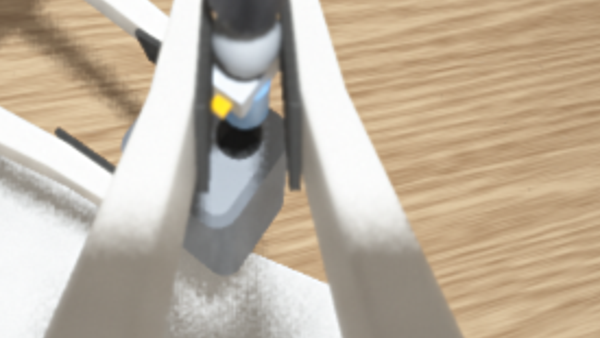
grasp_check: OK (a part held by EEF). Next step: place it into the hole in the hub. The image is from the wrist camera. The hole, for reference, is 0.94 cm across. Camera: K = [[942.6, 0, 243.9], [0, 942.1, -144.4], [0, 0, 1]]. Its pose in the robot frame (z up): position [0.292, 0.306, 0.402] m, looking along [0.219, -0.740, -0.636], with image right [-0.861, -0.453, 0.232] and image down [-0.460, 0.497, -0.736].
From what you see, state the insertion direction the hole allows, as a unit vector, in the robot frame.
[-0.07, -0.36, -0.93]

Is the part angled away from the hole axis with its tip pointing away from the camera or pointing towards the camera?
Towards

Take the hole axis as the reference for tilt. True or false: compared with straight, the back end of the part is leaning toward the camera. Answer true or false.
false

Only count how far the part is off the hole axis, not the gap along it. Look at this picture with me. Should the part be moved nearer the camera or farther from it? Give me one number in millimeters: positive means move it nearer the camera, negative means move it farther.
-1.7 mm

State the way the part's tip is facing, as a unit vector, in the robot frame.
[-0.09, -0.31, -0.95]

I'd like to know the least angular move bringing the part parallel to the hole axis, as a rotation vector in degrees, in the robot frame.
[-3, -1, 0]

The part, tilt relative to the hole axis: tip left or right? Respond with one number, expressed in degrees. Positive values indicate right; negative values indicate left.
-1

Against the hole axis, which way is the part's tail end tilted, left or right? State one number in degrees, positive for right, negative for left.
1

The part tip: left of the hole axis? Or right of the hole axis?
Right

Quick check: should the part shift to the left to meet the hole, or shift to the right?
It should shift to the left.

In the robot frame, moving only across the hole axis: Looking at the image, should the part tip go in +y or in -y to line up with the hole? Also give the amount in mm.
-y, 0.7 mm
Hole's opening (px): (239,135)
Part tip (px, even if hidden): (245,106)
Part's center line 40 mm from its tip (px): (246,10)
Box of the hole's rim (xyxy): [216, 113, 261, 157]
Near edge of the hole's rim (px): (239,157)
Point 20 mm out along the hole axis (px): (237,104)
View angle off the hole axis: 16°
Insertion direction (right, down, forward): [0.01, 0.54, 0.84]
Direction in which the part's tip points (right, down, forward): [0.00, 0.58, 0.81]
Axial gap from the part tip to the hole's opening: 24.5 mm
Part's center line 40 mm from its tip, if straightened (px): (243,22)
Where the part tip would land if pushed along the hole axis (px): (246,143)
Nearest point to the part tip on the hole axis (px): (237,97)
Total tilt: 3°
